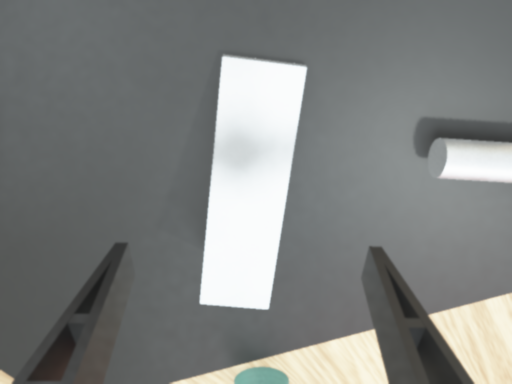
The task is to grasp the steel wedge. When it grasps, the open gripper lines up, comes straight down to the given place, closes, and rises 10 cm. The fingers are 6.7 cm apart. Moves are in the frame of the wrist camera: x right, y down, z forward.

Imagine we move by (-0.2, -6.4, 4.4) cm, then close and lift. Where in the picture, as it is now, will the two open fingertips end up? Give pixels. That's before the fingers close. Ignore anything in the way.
(159, 78) and (329, 81)

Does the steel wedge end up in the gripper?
No

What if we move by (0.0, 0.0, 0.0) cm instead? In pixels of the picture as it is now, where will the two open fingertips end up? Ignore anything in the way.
(132, 258) and (364, 262)

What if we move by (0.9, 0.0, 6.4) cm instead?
(196, 235) and (347, 237)

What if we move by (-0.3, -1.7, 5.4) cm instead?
(164, 196) and (323, 199)

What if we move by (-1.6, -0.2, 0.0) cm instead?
(75, 251) and (308, 255)

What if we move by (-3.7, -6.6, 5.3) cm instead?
(81, 80) and (241, 83)

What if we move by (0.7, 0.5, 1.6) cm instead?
(169, 265) and (374, 268)

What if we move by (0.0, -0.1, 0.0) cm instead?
(132, 256) and (364, 260)

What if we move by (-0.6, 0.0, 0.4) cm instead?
(115, 257) and (341, 260)
